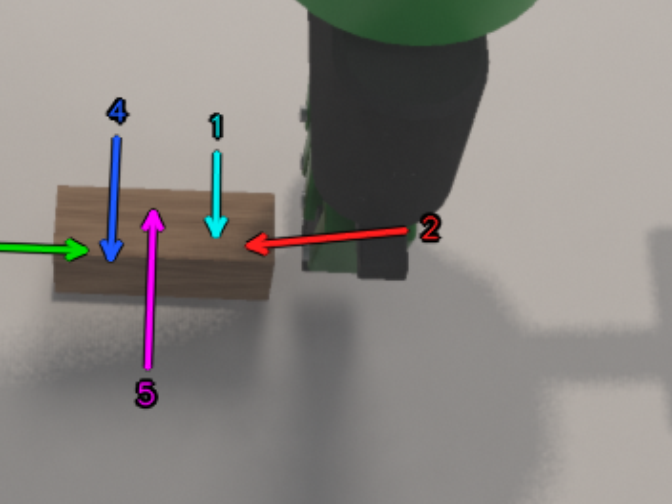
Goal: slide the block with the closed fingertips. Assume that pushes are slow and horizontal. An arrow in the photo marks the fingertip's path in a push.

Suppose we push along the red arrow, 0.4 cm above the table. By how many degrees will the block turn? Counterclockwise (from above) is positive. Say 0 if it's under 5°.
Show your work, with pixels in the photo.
The push goes from (404, 230) to (249, 245).
In the photo, it goes mostly left.
The center of mass is at (163, 243). Projected to the push's height, it's at (162, 254).
The push's line passes through the center of mass.
Pushing left, through the center of mass, slides it with almost no turn.
Answer: 0
